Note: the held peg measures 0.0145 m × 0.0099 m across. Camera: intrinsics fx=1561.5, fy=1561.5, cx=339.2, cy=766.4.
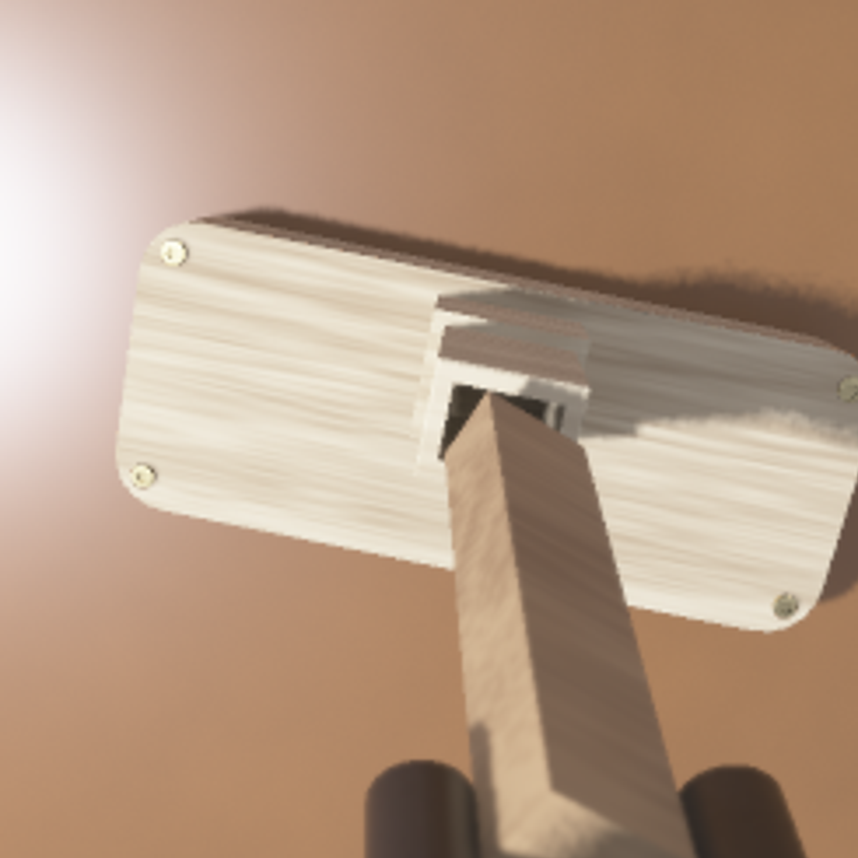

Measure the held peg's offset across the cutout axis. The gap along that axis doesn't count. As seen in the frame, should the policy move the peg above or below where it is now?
Above
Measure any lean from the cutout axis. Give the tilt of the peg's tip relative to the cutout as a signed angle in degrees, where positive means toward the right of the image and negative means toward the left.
-3.6°
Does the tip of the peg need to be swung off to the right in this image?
Yes.
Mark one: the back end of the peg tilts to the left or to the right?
right
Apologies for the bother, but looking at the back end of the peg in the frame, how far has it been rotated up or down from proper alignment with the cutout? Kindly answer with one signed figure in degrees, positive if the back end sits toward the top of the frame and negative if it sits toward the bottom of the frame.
-13.1°
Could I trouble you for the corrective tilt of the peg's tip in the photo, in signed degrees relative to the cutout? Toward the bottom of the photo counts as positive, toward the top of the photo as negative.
+13.1°
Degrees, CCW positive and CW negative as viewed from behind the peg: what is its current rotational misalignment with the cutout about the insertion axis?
-20.7°
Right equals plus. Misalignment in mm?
2 mm
